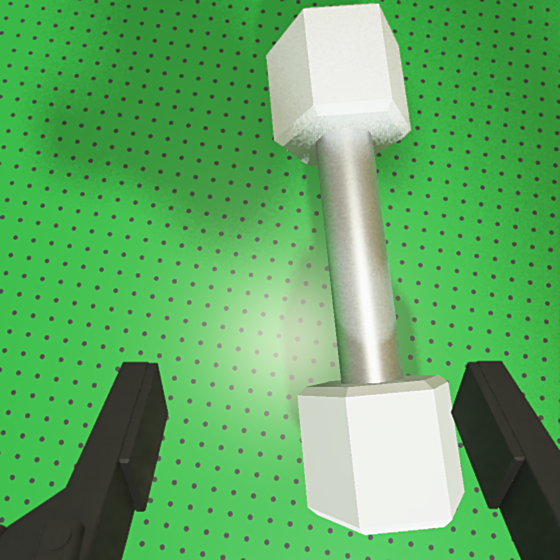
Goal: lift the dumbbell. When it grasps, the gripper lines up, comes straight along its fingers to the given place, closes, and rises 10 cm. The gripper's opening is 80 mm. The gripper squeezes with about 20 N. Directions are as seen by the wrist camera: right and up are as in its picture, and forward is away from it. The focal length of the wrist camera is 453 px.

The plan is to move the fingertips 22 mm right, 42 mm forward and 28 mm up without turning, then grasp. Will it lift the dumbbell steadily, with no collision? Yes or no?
No
